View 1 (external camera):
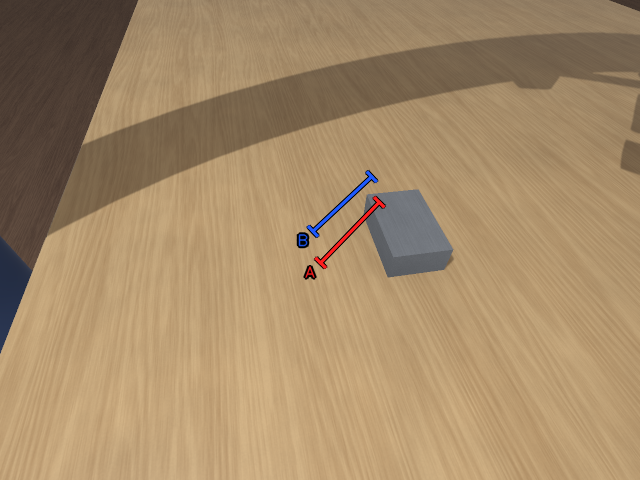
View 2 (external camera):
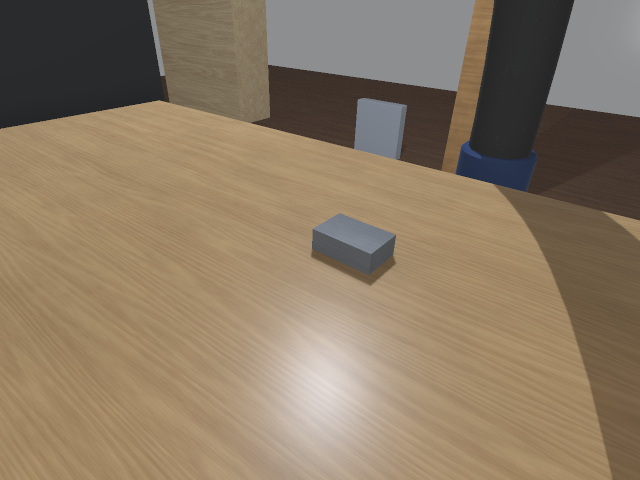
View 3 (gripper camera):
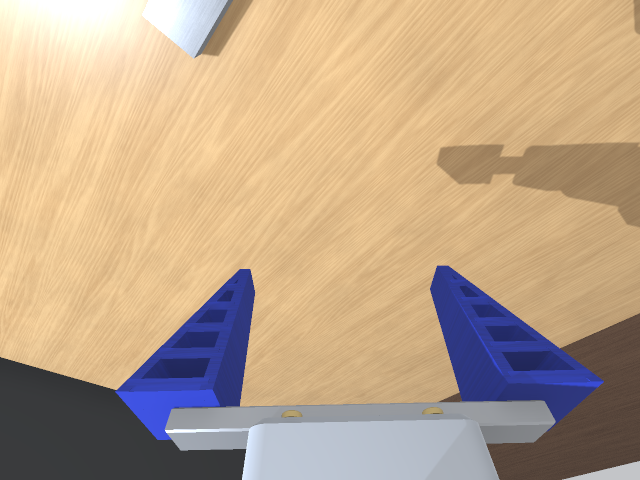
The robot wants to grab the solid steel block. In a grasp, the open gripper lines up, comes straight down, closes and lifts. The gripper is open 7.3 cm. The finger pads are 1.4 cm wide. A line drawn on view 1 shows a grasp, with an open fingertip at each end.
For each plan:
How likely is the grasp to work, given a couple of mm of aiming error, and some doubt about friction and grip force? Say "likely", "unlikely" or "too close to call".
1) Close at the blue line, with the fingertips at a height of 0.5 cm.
unlikely
